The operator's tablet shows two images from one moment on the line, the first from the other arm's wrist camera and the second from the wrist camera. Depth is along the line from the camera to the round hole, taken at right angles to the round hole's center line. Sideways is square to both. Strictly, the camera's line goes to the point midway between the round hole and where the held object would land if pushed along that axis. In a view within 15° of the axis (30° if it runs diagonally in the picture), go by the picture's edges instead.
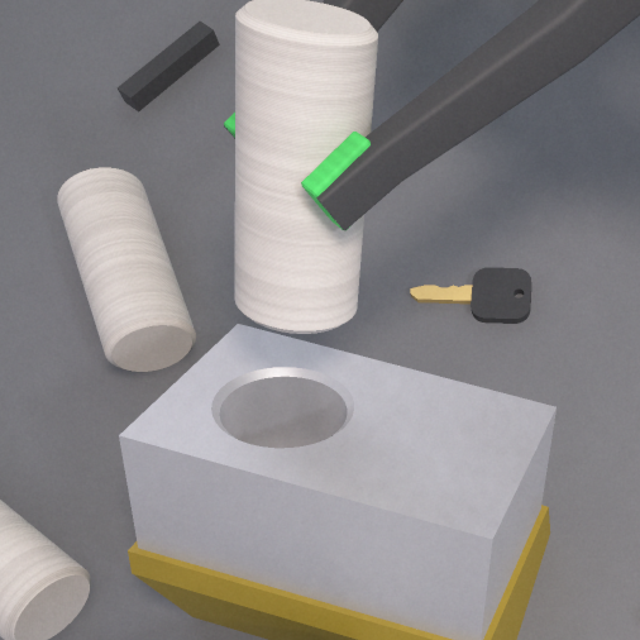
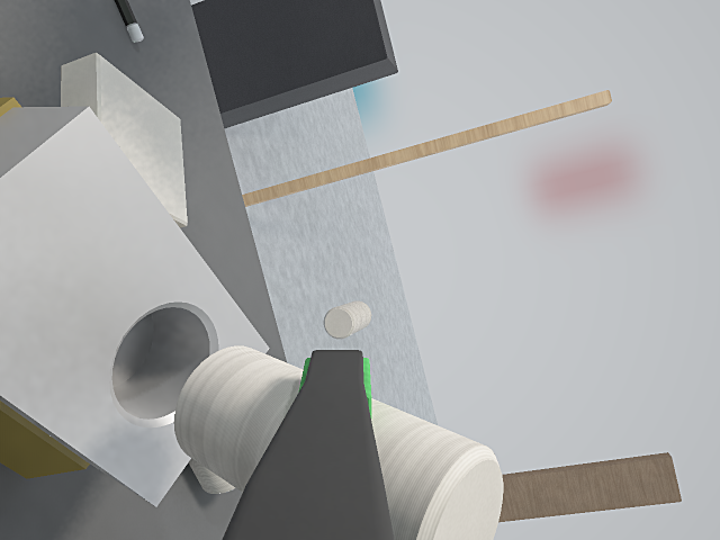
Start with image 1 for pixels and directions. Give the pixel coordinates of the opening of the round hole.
(284, 405)
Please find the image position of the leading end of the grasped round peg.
(296, 308)
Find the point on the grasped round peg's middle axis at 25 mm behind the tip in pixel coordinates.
(300, 221)
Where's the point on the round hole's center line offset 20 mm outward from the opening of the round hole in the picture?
(281, 345)
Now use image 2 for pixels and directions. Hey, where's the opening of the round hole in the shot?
(168, 364)
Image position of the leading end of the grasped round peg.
(222, 401)
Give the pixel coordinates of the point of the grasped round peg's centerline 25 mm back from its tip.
(285, 435)
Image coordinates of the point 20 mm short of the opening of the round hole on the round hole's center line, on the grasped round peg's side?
(212, 382)
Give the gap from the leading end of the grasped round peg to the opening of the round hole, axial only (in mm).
30
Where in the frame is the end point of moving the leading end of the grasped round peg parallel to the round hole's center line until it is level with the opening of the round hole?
(154, 372)
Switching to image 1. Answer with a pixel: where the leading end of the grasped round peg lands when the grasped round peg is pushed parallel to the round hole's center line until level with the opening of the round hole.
(299, 399)
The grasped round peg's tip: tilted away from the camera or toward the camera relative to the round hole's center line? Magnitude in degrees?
2 degrees toward
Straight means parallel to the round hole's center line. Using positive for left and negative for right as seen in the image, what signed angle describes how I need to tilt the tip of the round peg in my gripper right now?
-4°
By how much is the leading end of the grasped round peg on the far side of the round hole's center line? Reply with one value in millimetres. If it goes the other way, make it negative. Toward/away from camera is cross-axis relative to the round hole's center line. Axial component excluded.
3
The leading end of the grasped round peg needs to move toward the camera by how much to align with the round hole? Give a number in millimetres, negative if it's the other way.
3
